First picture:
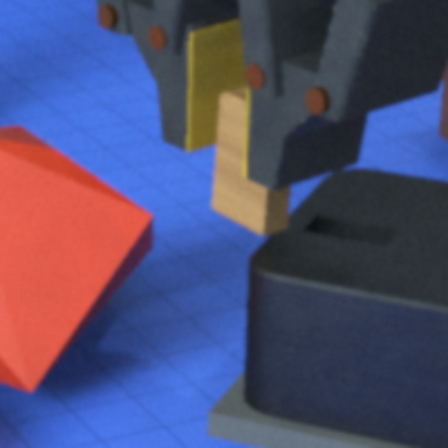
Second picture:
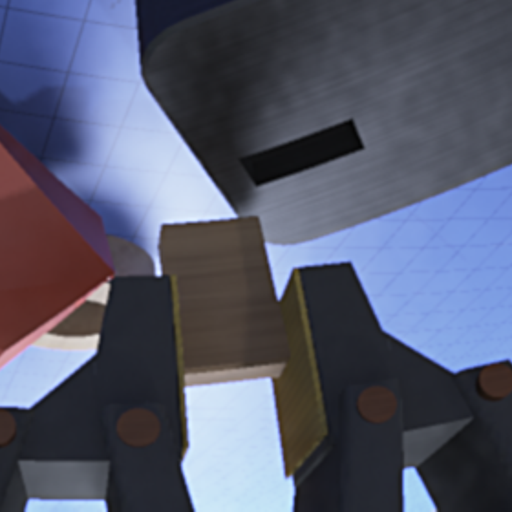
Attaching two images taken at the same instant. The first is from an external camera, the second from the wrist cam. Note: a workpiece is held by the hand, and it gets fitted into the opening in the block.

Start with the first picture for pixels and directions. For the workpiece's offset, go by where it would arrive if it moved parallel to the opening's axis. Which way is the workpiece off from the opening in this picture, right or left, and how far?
Left, 18.8 mm

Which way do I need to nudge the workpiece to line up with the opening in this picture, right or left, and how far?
Right, 18.8 mm

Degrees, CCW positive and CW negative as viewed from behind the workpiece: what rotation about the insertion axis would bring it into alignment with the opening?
27°

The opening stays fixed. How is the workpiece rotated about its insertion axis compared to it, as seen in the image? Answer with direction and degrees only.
clockwise 27 degrees

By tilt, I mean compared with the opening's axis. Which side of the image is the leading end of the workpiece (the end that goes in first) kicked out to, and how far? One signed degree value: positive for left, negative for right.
2°
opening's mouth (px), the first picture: [350, 230]
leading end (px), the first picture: [249, 221]
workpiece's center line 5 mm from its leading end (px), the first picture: [251, 196]
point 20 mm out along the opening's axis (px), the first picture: [356, 129]
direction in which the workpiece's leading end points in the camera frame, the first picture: [-0.02, 0.89, 0.46]
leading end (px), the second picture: [207, 228]
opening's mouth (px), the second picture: [303, 154]
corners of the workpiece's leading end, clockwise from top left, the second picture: [163, 223], [253, 215], [248, 233], [161, 241]
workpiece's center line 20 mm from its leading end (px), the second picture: [228, 349]
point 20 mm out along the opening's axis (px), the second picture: [332, 280]
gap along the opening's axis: 1.9 mm
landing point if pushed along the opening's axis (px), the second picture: [205, 218]
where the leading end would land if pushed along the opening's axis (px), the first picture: [248, 230]

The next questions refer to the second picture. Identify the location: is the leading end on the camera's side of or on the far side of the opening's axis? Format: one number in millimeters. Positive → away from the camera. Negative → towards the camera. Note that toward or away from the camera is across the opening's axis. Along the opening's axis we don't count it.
+11.4

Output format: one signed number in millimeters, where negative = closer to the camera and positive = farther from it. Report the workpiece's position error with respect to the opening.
11.4
